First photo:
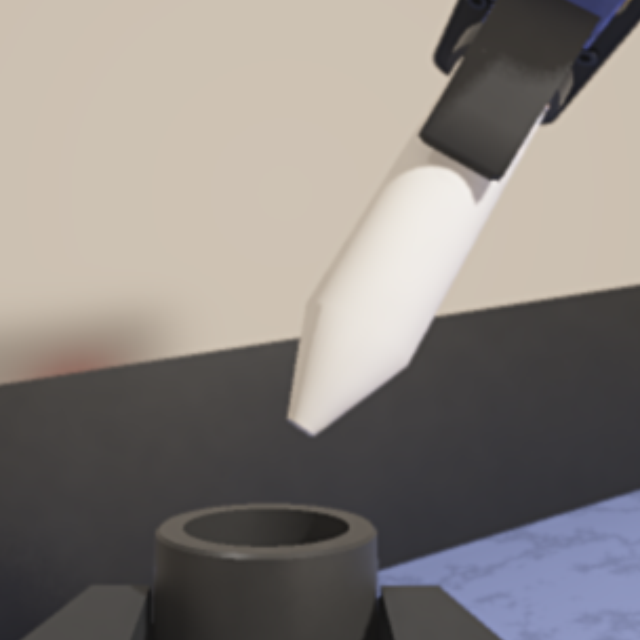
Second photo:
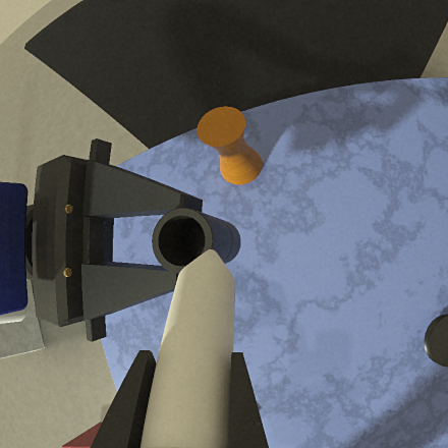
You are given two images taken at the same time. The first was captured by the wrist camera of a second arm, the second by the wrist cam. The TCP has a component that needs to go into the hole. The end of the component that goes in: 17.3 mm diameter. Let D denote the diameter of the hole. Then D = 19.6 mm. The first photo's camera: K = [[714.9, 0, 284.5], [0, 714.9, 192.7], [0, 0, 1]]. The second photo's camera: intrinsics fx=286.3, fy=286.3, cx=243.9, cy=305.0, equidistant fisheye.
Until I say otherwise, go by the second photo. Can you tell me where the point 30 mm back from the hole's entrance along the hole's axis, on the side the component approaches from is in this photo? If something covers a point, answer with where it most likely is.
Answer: [141, 239]

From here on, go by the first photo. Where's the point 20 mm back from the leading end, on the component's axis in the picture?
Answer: [369, 310]

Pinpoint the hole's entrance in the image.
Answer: [266, 525]

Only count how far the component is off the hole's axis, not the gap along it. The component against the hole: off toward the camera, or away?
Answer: away

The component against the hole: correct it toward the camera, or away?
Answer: toward the camera

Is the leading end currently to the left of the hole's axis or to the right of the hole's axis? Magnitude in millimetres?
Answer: 4.4 mm right

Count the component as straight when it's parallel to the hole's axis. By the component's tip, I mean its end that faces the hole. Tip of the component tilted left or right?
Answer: Left

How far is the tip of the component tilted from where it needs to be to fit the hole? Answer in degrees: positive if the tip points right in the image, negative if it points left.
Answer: -32°

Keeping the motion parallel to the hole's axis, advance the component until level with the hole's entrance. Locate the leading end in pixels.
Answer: [301, 500]

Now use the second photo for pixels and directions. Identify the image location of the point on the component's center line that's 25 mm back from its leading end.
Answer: [202, 307]

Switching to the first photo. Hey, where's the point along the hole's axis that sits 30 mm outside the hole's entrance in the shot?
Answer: [267, 270]

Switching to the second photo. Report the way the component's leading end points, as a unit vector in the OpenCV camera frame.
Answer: [0.00, -0.70, 0.71]

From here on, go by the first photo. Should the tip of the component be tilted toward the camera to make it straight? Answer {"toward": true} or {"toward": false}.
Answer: {"toward": false}

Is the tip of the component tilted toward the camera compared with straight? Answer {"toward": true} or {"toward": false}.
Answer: {"toward": true}

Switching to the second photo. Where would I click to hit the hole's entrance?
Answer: [180, 240]

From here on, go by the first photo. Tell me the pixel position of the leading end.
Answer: [300, 427]

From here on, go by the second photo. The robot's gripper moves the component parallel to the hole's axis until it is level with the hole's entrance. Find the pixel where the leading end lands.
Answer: [218, 254]

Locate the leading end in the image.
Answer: [211, 254]
